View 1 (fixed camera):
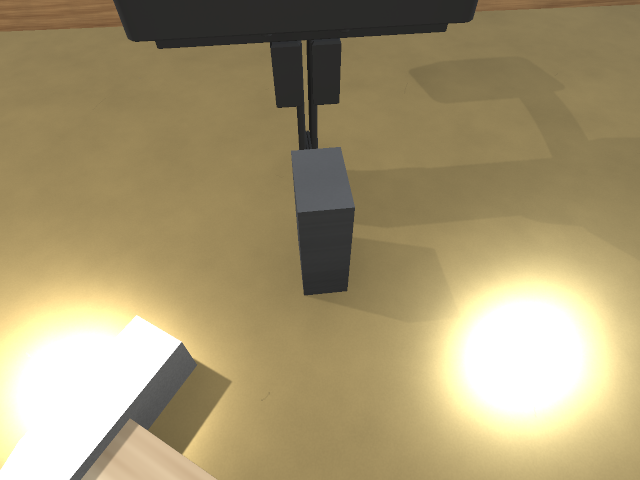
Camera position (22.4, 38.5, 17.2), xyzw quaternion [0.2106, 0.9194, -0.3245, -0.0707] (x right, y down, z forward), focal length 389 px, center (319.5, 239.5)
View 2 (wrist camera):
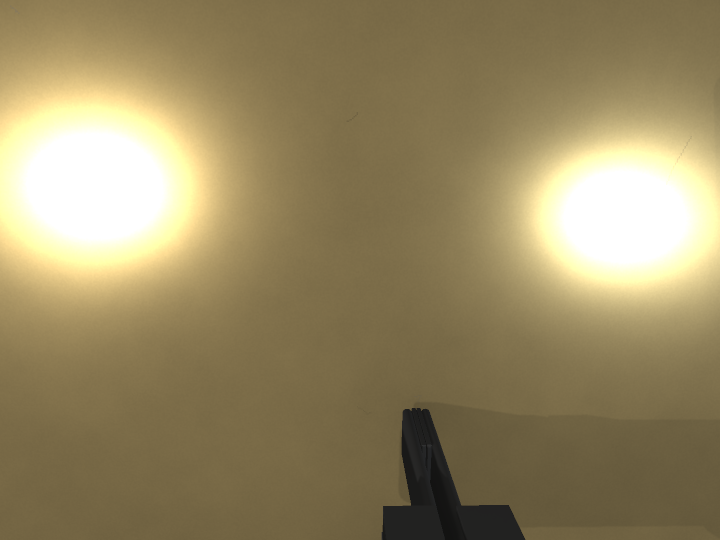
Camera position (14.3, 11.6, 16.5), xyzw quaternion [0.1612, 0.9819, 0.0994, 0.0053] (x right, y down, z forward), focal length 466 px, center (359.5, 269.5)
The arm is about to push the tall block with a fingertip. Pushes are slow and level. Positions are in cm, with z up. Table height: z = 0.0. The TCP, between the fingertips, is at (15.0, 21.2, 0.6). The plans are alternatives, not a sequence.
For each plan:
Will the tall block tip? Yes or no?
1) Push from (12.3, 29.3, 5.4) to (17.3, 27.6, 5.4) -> Yes
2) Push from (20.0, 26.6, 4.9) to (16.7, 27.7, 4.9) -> Yes
